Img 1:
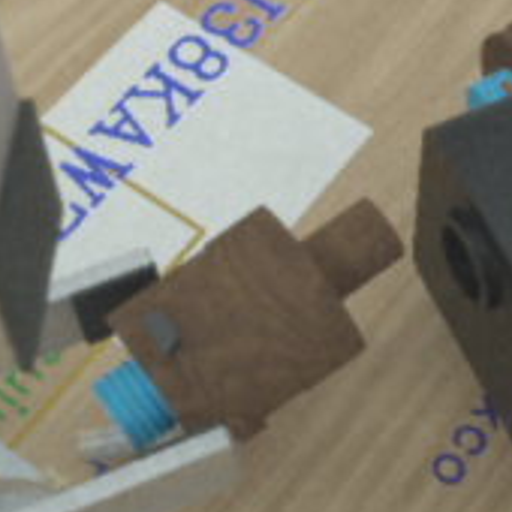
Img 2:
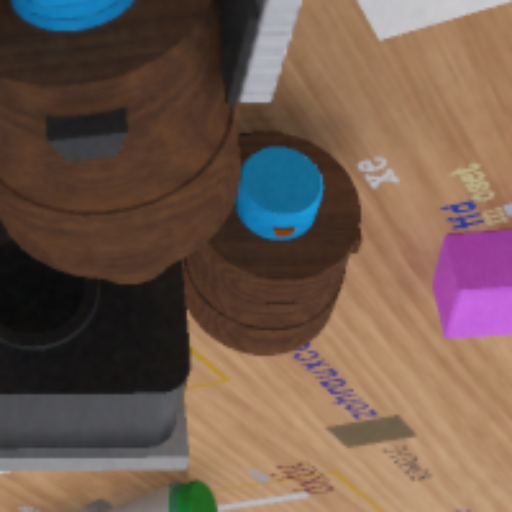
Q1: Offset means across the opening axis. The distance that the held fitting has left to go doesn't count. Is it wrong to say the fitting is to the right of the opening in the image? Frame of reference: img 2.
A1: No
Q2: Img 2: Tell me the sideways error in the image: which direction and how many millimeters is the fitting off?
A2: Right, 15 mm
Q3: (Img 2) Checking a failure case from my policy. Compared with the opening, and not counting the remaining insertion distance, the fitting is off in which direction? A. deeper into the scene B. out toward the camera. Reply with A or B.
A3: A
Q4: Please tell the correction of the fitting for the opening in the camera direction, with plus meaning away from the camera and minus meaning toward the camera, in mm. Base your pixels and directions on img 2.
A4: -3 mm
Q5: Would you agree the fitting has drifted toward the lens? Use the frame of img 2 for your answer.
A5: No
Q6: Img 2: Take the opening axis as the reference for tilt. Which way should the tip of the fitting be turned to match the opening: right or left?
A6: Left
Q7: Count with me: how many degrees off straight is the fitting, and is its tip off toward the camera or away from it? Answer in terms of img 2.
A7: 8 degrees, toward the camera.
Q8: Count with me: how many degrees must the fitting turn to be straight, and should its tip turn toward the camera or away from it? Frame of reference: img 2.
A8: 8 degrees, away from the camera.
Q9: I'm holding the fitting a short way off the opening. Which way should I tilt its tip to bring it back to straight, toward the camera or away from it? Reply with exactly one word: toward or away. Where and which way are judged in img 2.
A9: away
